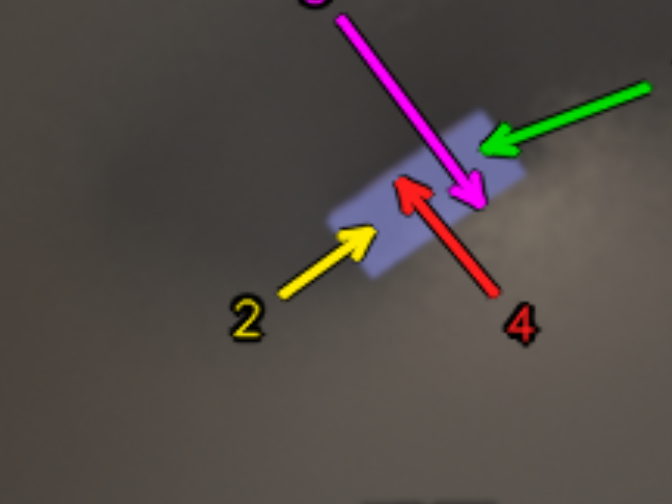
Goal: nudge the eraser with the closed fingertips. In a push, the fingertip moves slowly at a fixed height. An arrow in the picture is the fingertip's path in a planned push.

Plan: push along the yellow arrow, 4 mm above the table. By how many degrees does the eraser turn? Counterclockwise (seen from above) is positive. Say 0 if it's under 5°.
0
